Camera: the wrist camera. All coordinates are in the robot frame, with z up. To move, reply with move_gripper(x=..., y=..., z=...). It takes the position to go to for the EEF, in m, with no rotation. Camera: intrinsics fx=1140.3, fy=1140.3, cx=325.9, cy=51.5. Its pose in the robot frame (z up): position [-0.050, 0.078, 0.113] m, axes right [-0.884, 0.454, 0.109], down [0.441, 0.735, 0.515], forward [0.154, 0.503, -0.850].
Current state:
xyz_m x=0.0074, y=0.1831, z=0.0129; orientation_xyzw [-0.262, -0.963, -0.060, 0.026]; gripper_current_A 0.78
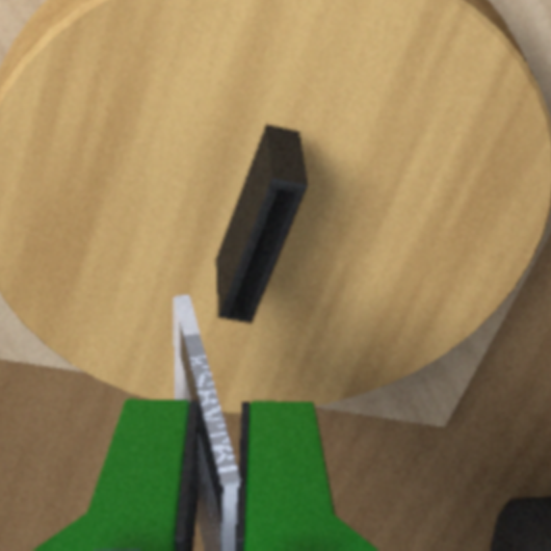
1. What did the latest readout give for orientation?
[-0.262, -0.963, -0.060, 0.026]
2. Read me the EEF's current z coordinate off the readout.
0.0129 m
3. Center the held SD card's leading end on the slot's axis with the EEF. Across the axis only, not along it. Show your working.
Now at x=0.0074, y=0.1831, z=0.0129
Move by x=-0.0154, y=-0.0029, z=0.0000
x: 0.0074 - 0.0154 = -0.0080
y: 0.1831 - 0.0029 = 0.1802
z: 0.0129 + 0.0000 = 0.0129
Answer: move_gripper(x=-0.0080, y=0.1802, z=0.0129)
